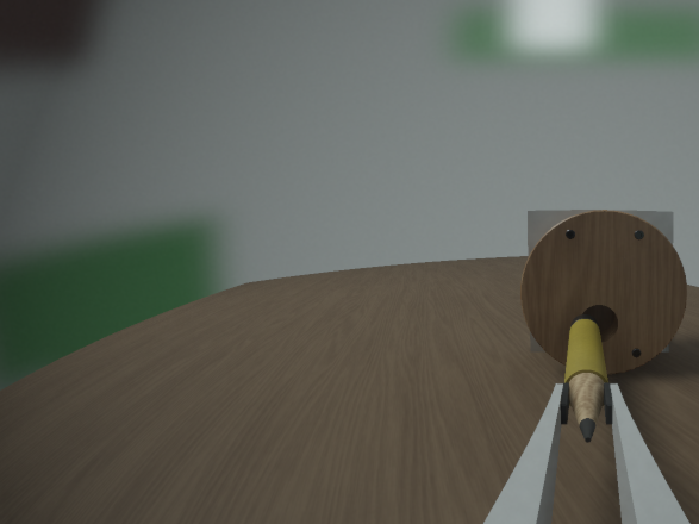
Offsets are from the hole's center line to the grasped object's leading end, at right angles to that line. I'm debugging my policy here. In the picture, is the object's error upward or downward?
Downward
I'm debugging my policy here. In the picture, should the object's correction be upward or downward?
Upward
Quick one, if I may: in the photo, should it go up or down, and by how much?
Up, 2.0 mm
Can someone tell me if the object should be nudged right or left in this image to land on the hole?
It should be nudged right.
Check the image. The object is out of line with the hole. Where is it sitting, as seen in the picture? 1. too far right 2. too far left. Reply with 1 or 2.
2
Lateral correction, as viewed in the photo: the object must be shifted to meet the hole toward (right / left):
Right
